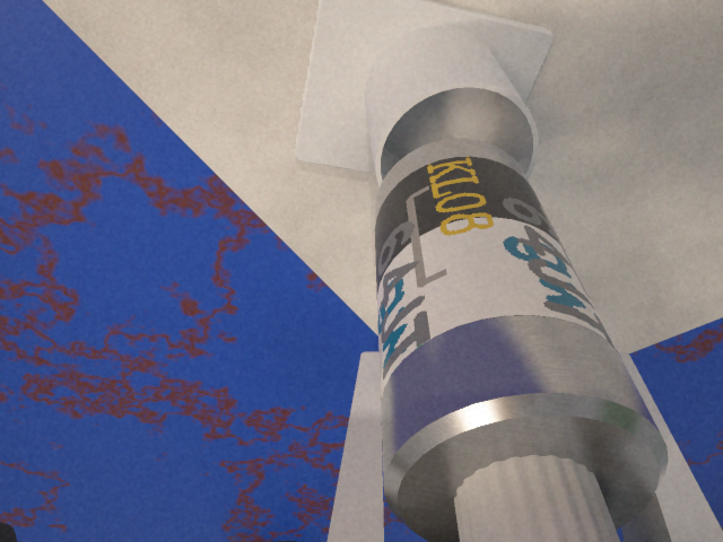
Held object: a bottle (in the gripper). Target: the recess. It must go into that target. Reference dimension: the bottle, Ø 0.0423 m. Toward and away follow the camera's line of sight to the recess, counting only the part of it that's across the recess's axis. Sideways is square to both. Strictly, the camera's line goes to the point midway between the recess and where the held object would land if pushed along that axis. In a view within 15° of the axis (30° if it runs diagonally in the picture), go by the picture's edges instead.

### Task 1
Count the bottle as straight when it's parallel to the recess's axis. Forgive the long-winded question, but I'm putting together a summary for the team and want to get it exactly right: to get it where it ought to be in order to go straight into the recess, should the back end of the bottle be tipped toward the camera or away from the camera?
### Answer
Away
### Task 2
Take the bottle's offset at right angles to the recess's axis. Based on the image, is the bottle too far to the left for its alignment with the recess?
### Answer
Yes
